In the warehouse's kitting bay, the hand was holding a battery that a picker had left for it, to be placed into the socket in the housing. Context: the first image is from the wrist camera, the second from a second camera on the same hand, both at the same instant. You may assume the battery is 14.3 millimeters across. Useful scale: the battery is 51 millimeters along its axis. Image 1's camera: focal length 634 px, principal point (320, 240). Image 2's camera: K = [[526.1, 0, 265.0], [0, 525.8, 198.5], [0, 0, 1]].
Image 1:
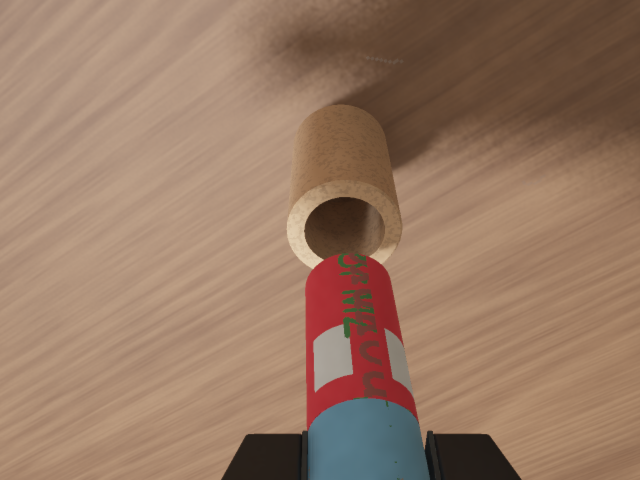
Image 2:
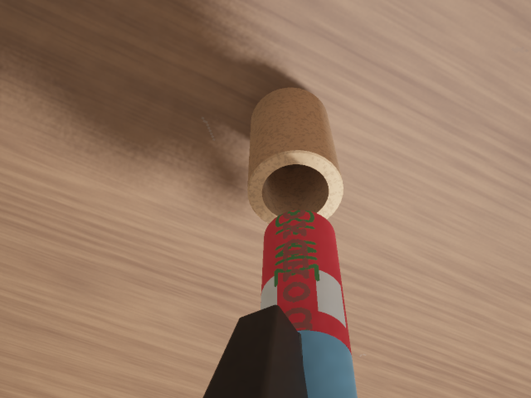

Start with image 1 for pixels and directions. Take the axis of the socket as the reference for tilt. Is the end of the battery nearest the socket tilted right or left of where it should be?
left
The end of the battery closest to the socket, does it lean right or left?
It leans left.
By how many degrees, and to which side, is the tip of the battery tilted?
1.6° to the left
